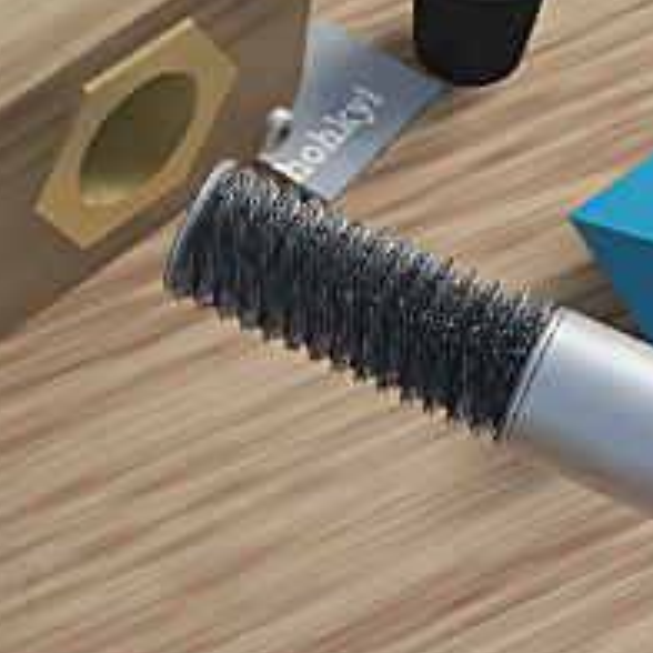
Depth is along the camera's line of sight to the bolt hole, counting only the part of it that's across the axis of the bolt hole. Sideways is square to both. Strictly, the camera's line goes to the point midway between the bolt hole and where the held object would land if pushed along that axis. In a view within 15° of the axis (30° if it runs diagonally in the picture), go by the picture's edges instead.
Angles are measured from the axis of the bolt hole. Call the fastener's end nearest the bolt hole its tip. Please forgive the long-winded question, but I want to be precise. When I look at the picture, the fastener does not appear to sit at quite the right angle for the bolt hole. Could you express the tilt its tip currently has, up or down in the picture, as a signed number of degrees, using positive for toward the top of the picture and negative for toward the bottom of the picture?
-16°
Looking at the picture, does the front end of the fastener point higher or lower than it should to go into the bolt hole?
lower
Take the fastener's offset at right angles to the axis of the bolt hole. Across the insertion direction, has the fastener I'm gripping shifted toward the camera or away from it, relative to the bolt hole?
It has shifted away from the camera.
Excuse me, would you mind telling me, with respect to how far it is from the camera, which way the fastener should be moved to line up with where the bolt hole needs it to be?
Nearer the camera
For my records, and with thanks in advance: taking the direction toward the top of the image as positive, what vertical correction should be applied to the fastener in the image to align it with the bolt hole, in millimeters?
+3.8 mm
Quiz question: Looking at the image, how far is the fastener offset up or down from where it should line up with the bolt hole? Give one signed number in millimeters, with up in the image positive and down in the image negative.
-3.8 mm
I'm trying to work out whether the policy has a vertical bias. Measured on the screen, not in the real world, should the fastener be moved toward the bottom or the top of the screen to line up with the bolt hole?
Top
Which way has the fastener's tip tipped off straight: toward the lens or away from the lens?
Toward the lens, by 14°.
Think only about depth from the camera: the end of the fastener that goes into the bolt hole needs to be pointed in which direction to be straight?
Away from the camera
